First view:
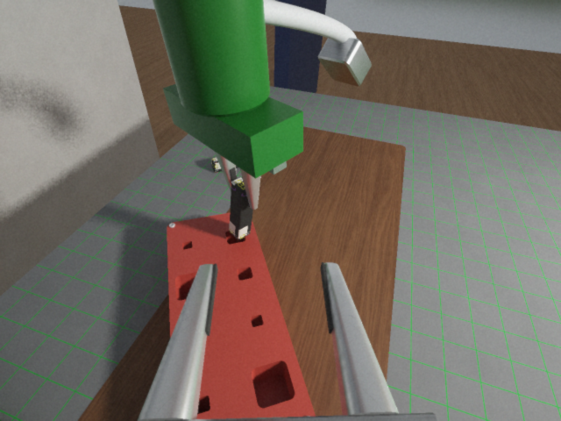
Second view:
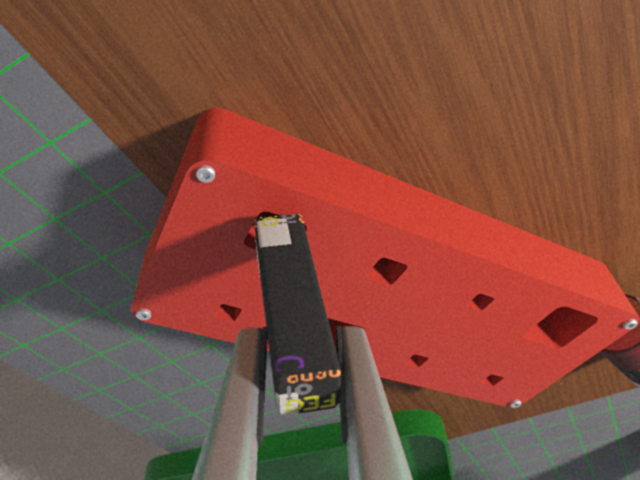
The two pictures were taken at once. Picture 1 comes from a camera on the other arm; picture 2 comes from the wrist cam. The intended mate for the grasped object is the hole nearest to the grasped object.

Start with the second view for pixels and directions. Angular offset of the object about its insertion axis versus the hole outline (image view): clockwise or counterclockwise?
counterclockwise
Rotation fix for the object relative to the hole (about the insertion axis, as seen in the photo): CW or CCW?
CW
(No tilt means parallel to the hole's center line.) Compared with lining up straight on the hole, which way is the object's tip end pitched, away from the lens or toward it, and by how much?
Away from the lens, 3°
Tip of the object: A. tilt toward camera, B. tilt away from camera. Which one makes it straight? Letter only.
A
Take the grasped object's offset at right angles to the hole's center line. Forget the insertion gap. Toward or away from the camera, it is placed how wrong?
Too much toward the camera
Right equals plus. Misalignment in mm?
1 mm
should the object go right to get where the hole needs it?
no
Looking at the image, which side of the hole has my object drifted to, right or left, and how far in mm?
Right, 1 mm
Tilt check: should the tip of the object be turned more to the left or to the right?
right
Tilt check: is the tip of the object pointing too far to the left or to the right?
left
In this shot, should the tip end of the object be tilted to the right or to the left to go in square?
It should be tilted to the right.
